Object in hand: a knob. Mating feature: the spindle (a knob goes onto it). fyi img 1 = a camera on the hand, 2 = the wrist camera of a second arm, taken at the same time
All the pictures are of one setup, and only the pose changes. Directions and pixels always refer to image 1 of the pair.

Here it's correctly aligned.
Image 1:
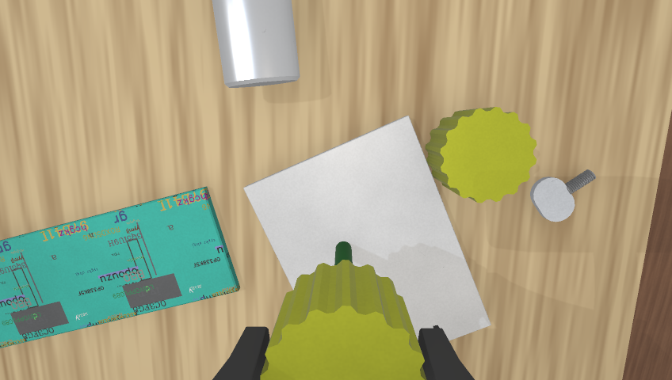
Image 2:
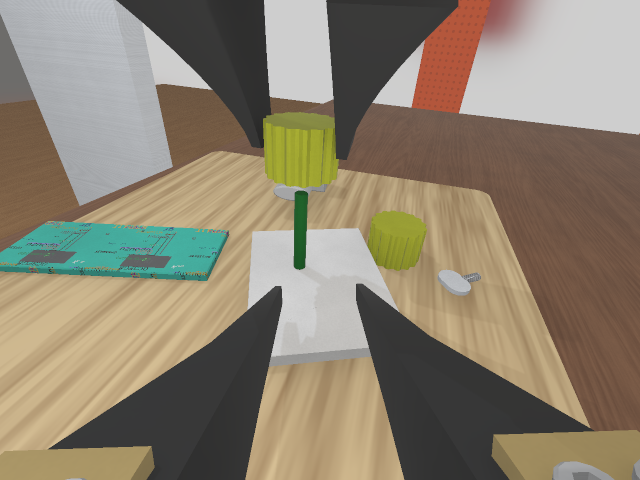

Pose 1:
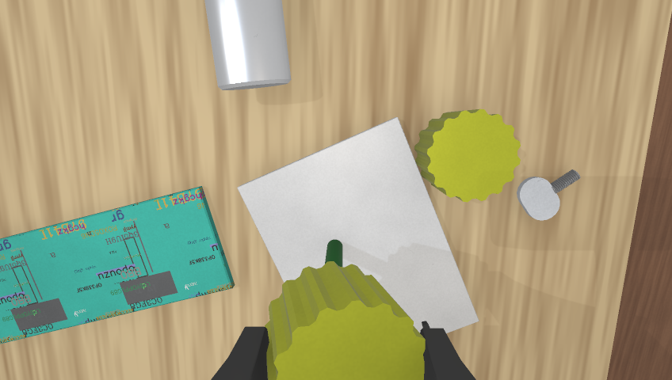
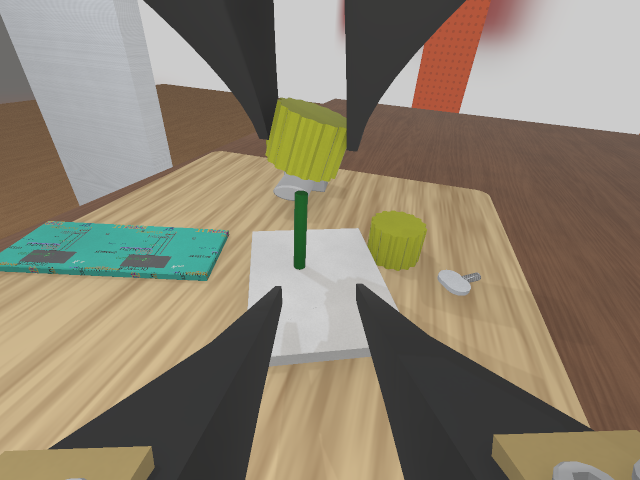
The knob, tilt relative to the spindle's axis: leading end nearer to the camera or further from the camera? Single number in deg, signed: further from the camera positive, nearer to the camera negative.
4

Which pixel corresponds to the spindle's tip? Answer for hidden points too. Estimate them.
(331, 297)

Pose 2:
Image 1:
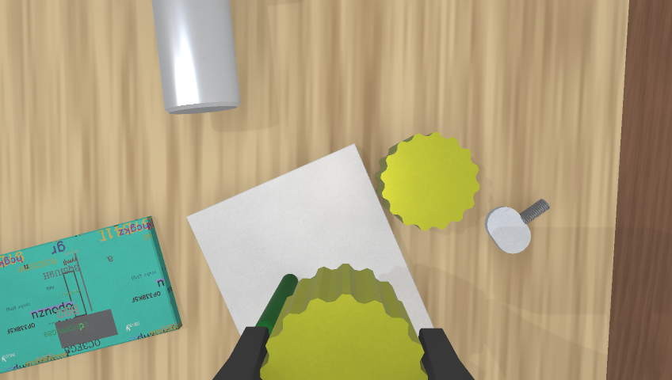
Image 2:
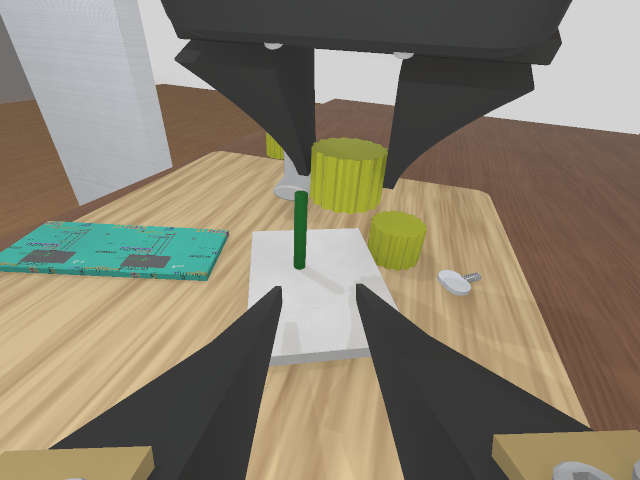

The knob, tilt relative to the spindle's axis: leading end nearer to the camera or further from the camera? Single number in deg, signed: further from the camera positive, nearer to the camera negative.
0

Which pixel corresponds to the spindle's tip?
(264, 333)

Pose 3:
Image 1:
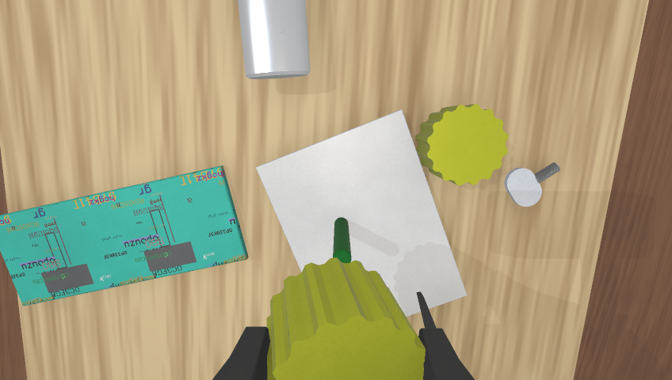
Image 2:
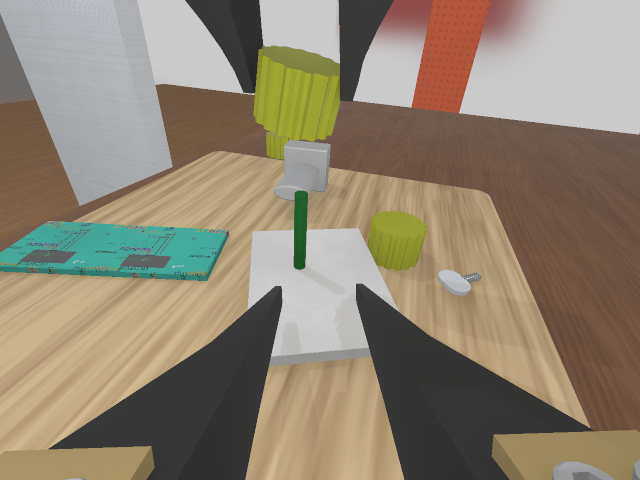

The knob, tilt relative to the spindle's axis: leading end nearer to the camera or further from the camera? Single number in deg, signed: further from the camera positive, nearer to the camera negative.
-6

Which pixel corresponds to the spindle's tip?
(342, 259)

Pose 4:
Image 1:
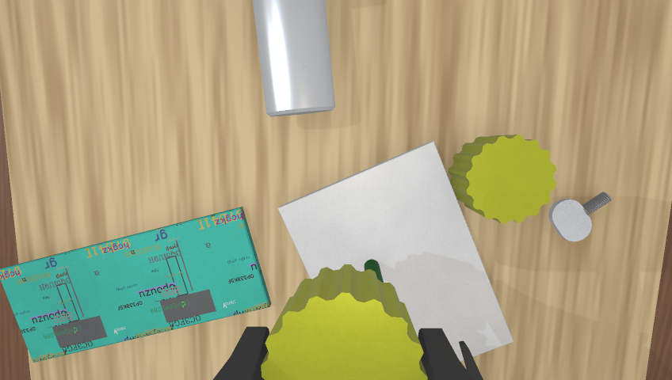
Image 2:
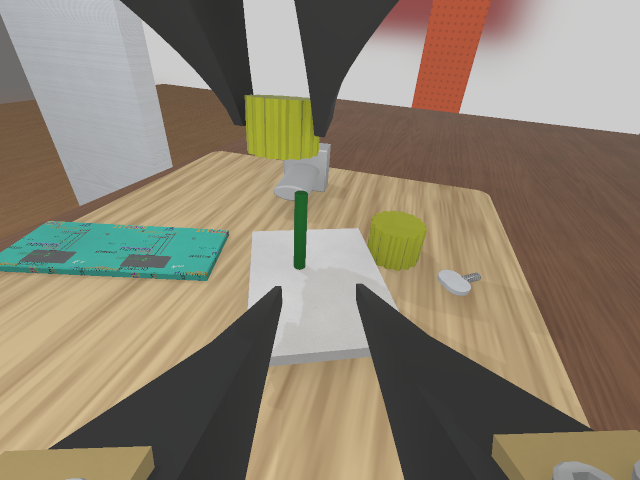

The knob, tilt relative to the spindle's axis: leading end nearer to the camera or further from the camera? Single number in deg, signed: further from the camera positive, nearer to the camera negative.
6

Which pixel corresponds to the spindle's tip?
(381, 316)

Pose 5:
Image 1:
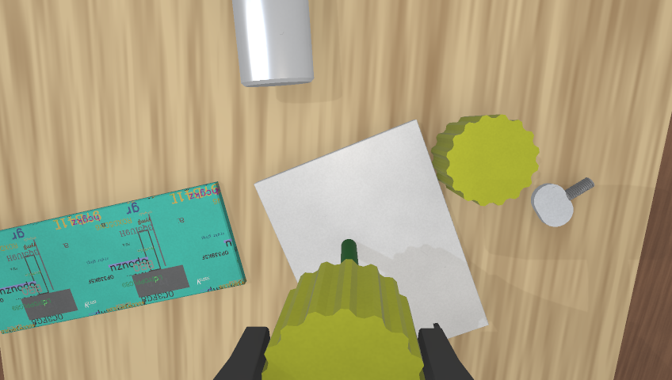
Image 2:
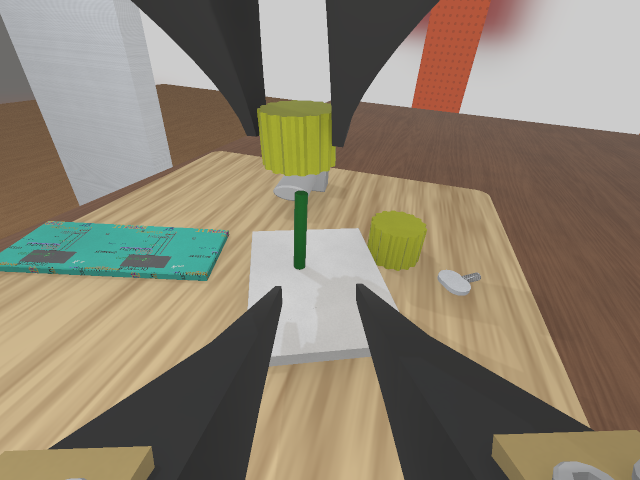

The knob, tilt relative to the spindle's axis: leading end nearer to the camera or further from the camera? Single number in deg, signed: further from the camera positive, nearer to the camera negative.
-2

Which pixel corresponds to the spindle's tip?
(350, 295)
